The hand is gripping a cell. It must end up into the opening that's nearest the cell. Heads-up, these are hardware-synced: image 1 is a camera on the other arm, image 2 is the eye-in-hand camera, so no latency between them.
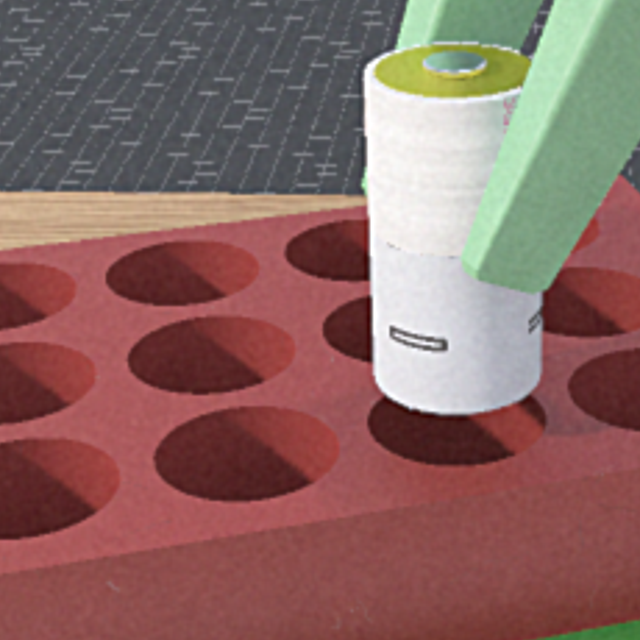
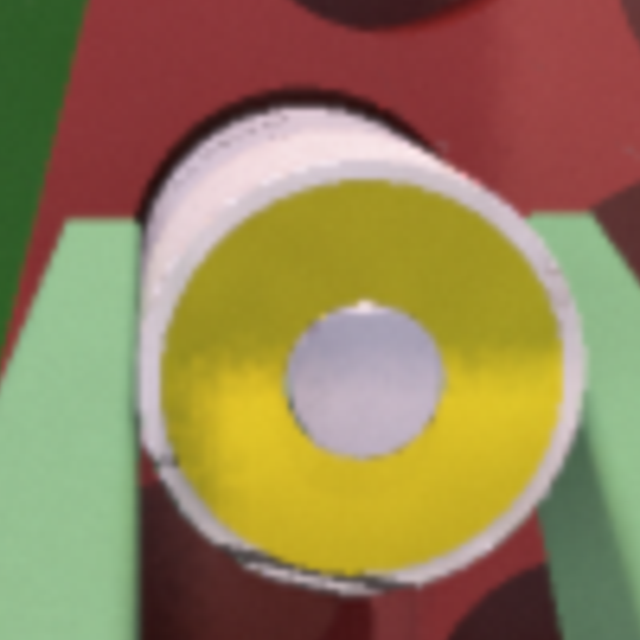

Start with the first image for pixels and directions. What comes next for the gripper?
It's lined up and straight, so guide it straight in.
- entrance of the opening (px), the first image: (457, 419)
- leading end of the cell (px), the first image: (457, 374)
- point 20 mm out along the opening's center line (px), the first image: (455, 307)
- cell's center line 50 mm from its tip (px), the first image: (454, 69)
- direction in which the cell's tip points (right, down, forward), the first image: [0.00, 0.88, 0.47]
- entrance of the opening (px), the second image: (301, 257)
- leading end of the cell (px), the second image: (304, 269)
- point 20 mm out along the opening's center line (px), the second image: (319, 288)
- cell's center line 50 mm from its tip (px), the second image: (363, 380)
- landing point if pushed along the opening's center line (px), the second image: (297, 257)
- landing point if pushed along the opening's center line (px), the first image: (458, 420)
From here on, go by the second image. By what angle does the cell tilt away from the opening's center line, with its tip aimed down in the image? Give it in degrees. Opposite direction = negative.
0
